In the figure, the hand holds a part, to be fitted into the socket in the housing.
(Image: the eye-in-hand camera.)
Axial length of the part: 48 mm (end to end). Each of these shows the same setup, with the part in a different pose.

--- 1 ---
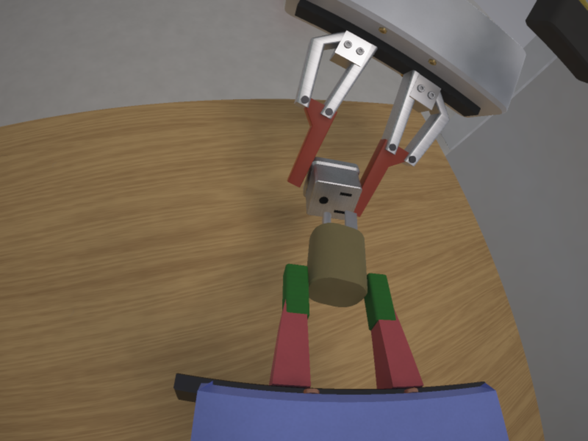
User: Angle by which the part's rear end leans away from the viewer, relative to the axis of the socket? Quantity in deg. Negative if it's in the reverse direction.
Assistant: +2
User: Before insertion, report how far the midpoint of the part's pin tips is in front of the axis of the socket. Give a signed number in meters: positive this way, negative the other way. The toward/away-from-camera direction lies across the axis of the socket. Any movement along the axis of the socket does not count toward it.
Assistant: -0.002
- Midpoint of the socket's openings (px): (333, 202)
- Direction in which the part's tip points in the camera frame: [0.10, -0.69, 0.71]
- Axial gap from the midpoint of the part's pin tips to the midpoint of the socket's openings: 0.011 m

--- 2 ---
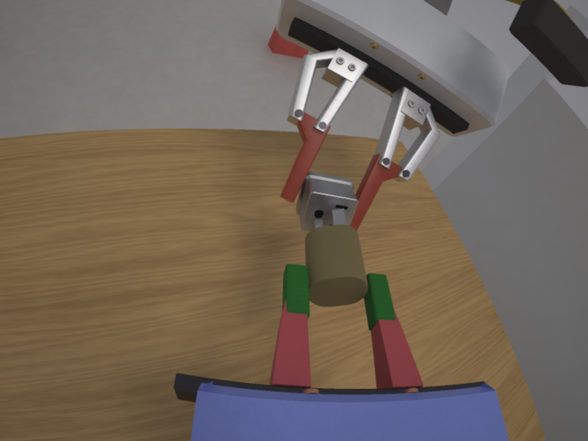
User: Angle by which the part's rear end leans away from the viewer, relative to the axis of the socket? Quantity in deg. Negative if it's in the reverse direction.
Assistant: +8
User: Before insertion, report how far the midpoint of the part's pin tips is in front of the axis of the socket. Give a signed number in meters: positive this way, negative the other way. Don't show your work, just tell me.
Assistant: -0.002
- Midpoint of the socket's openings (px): (329, 215)
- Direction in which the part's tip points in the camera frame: [0.00, -0.66, 0.75]
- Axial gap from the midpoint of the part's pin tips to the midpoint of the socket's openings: 0.001 m
